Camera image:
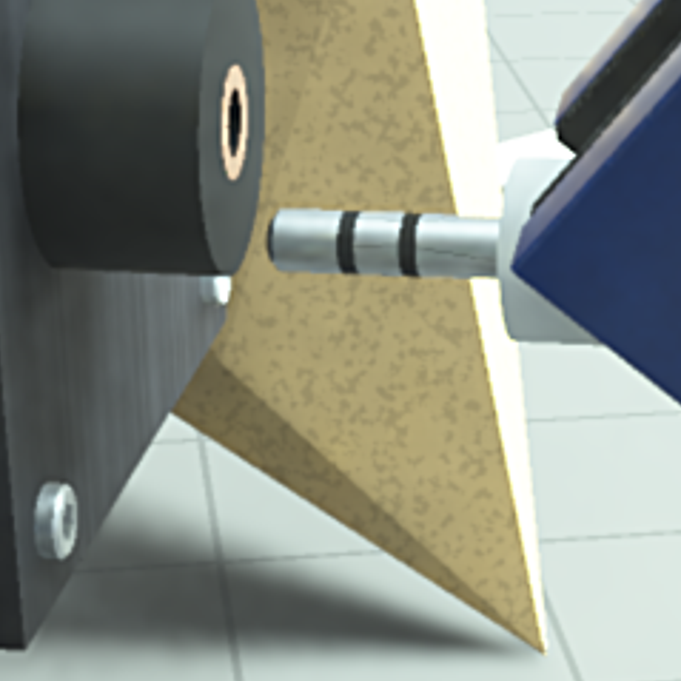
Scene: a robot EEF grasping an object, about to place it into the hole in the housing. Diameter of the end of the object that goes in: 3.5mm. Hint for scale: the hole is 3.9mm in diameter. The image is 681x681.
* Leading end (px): [272, 239]
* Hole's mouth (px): [233, 122]
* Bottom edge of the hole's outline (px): [232, 157]
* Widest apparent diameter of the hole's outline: 70 px
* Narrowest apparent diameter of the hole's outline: 15 px
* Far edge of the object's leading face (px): [279, 239]
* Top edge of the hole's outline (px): [235, 87]
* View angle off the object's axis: 73 degrees
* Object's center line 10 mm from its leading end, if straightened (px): [449, 248]
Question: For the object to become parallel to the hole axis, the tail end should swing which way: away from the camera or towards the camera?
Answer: Away
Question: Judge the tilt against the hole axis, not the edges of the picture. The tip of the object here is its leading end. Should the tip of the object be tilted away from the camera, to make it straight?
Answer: No
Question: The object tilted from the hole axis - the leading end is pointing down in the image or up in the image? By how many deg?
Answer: 1 degree down
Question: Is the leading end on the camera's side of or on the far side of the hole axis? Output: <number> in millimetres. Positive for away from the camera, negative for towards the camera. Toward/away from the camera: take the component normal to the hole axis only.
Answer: 0.2
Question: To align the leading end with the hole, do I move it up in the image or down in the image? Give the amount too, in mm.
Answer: 6.4 mm up
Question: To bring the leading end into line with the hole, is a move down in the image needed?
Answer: No
